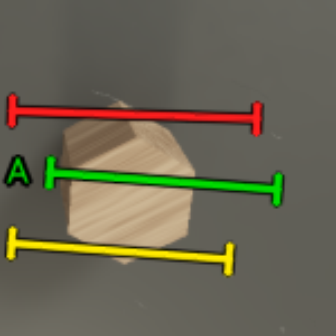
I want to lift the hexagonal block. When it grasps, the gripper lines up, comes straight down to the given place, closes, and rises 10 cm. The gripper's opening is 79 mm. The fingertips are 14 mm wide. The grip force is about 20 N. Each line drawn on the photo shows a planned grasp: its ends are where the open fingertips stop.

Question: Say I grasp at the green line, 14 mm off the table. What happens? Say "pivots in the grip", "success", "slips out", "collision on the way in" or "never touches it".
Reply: success
